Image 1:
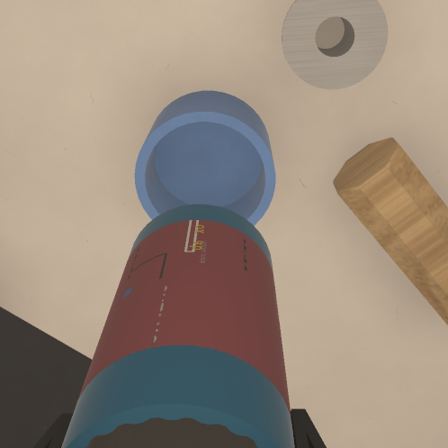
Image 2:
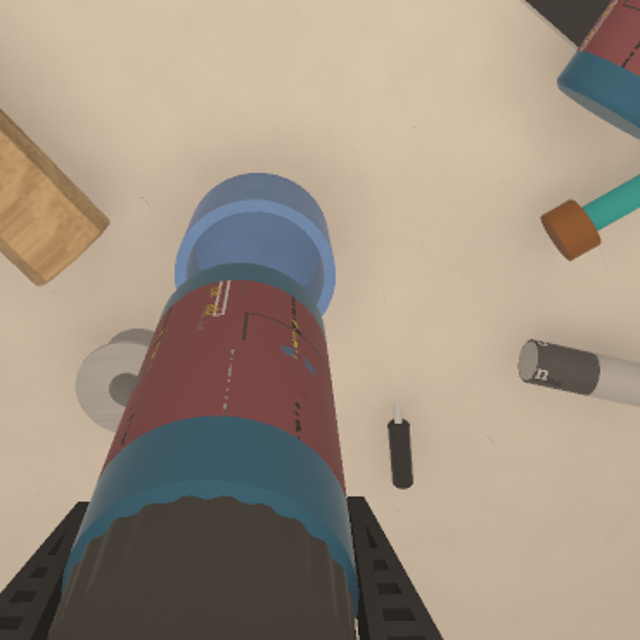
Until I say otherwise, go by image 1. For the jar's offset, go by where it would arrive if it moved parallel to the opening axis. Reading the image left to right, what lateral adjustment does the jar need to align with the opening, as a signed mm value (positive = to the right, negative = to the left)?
-2 mm

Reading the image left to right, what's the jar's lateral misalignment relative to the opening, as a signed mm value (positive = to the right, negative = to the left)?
+2 mm

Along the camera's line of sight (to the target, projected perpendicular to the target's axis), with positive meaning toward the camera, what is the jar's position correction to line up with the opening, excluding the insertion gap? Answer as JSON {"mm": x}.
{"mm": 8}
